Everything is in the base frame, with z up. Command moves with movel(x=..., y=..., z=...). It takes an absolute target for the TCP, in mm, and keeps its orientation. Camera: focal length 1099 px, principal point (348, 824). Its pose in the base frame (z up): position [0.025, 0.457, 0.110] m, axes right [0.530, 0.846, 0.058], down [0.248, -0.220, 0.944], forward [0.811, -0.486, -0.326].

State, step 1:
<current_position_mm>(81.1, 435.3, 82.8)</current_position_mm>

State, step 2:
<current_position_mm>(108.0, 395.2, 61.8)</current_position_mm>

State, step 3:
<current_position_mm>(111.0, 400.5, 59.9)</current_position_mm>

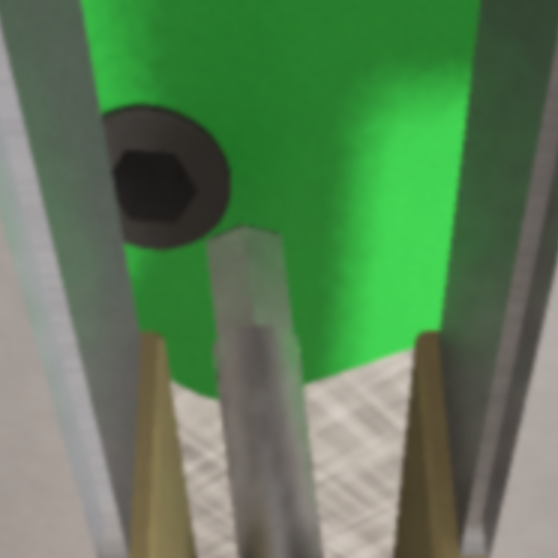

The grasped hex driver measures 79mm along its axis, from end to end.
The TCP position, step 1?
(81.1, 435.3, 82.8)

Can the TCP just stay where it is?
movel(x=111.0, y=400.5, z=59.9)
